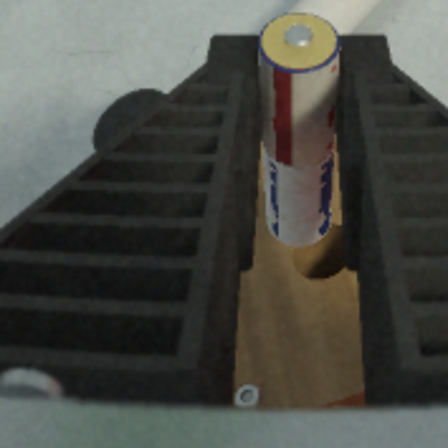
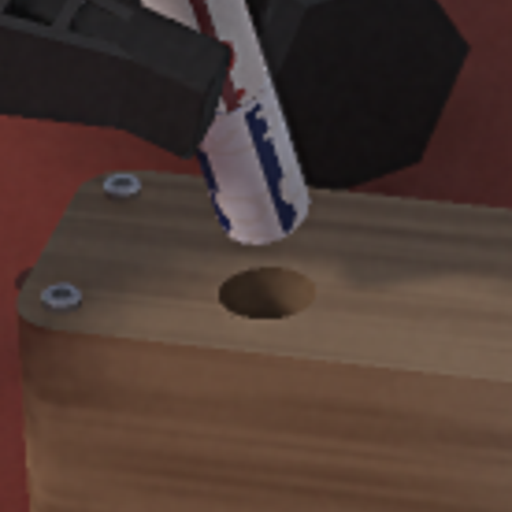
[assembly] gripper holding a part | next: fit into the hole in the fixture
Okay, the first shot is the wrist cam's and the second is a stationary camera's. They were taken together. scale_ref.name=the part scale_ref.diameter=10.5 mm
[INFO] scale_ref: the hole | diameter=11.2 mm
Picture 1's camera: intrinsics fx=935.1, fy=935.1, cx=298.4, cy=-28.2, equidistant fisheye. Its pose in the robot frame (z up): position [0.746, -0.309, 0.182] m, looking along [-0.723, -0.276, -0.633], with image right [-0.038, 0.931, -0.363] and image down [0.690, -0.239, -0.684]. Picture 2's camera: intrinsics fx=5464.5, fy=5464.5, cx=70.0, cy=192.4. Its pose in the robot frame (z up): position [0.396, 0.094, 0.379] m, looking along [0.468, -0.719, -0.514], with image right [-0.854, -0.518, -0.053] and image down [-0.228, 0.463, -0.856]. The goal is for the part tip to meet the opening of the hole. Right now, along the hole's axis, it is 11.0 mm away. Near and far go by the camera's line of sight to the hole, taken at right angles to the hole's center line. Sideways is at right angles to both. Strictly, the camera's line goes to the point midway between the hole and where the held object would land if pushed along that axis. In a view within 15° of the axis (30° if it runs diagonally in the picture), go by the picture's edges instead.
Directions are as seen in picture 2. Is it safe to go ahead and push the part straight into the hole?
Not yet. Tilt the part's back end 11° right and 19° to the far side, pivoting on its lower end. Then guide it straight in.
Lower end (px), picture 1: [298, 220]
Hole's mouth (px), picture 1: [322, 251]
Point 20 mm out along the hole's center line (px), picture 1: [278, 191]
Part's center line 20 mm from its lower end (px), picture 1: [298, 149]
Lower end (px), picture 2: [264, 210]
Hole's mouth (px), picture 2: [267, 293]
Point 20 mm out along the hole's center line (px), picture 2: [261, 142]
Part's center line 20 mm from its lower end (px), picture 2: [225, 96]
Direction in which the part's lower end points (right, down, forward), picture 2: [0.24, 0.63, 0.74]
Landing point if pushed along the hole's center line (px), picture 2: [267, 292]
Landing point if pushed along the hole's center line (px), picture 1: [322, 251]
